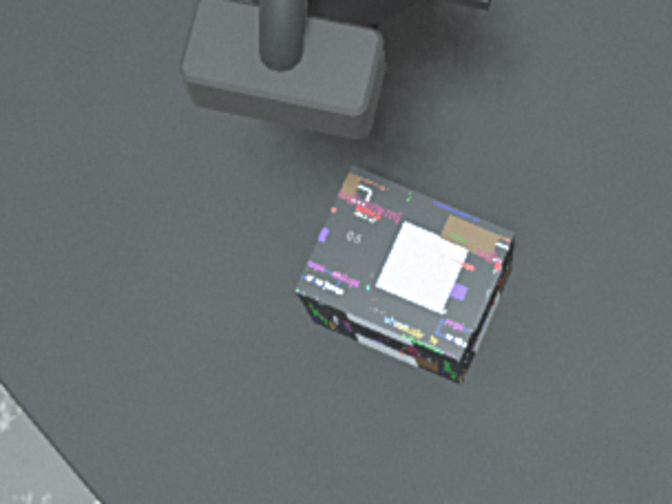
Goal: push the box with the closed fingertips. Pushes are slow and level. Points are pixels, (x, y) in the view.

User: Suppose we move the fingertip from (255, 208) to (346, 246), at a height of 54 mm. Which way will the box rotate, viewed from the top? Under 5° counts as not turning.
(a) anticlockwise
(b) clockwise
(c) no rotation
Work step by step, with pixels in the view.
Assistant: In the view, it goes mostly right.
The center of mass is at (409, 280). Projected to the push's height, it's at (407, 272).
The push's line passes through the center of mass.
Pushing right, through the center of mass, slides it with almost no turn.
Answer: c
